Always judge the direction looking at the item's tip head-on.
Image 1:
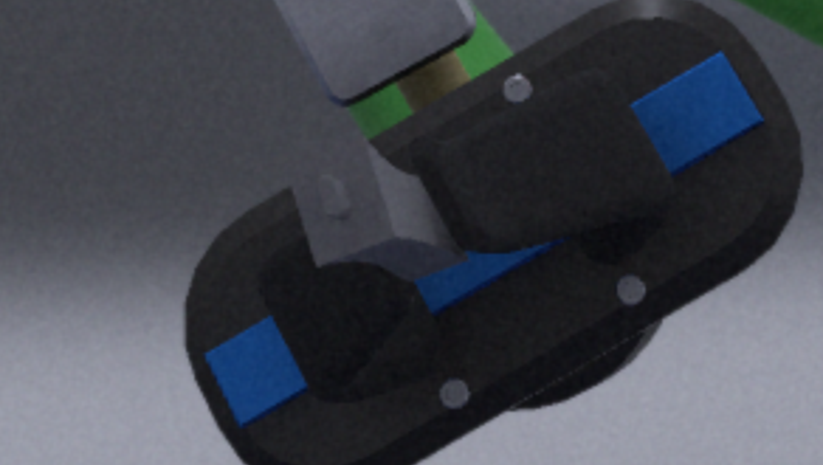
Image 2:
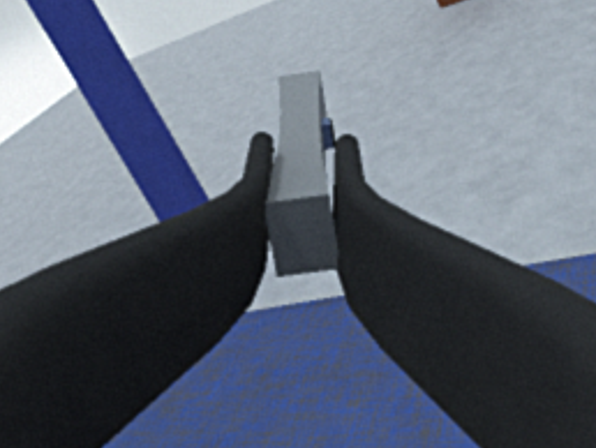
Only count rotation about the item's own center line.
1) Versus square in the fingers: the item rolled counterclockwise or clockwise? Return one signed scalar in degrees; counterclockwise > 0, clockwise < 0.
-10
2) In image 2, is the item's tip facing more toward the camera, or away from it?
Away
